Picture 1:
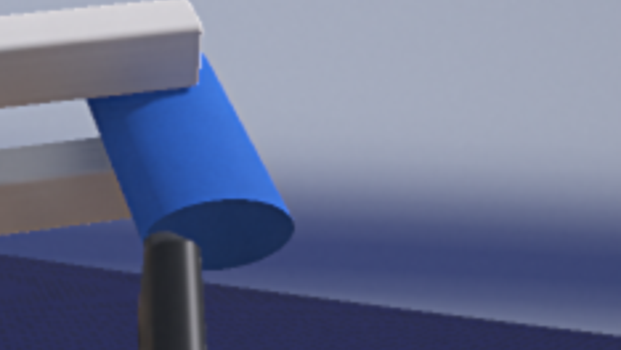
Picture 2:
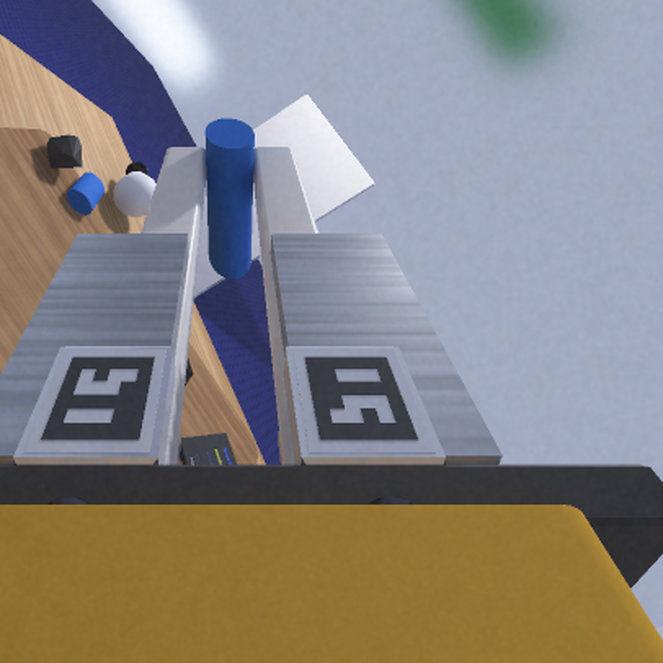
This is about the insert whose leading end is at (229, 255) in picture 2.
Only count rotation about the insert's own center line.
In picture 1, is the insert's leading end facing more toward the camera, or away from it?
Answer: toward
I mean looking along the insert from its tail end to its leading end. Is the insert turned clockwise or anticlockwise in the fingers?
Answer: anticlockwise
